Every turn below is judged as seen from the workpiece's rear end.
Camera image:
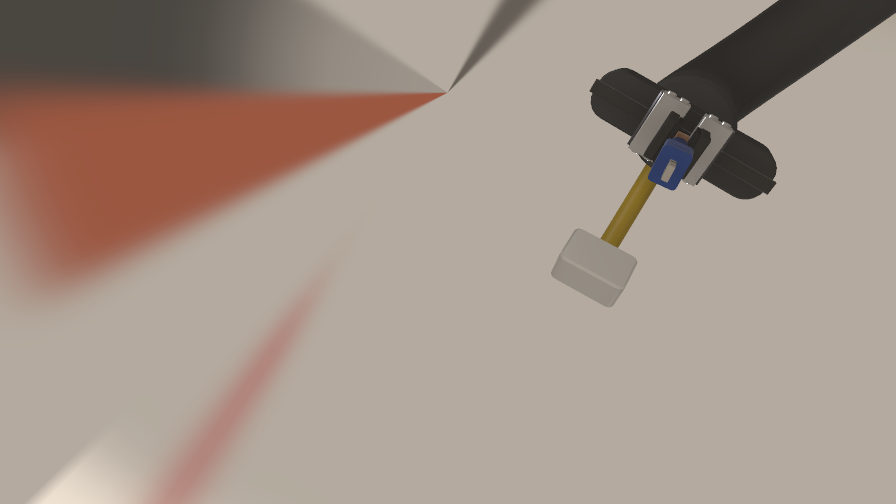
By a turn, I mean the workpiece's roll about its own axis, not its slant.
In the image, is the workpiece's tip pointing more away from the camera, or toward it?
toward
